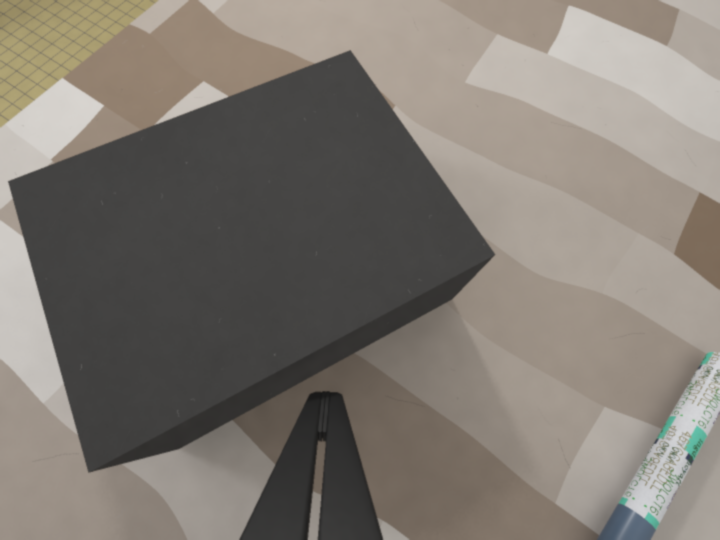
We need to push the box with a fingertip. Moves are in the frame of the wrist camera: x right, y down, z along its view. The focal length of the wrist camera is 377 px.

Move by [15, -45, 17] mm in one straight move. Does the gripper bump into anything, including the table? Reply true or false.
true
